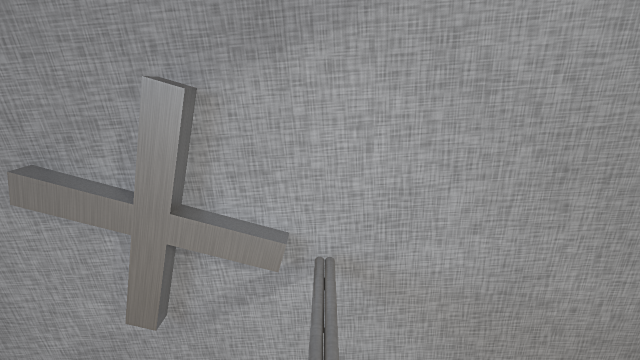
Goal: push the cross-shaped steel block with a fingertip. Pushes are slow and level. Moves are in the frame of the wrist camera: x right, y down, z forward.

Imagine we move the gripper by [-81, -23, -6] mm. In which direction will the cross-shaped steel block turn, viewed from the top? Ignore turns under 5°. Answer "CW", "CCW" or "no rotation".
no rotation
